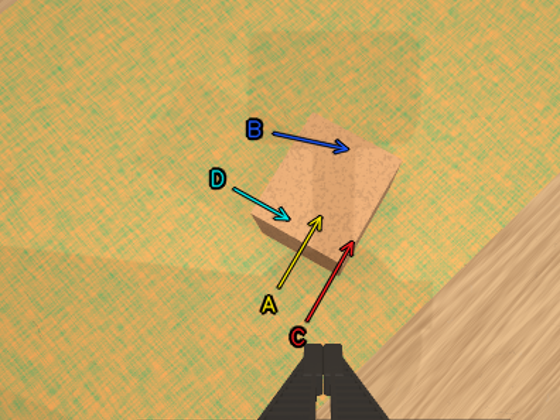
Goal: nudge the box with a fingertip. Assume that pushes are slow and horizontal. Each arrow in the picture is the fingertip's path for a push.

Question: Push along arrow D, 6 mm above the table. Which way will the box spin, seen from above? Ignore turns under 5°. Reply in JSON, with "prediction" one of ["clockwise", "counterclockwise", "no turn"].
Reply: {"prediction": "counterclockwise"}
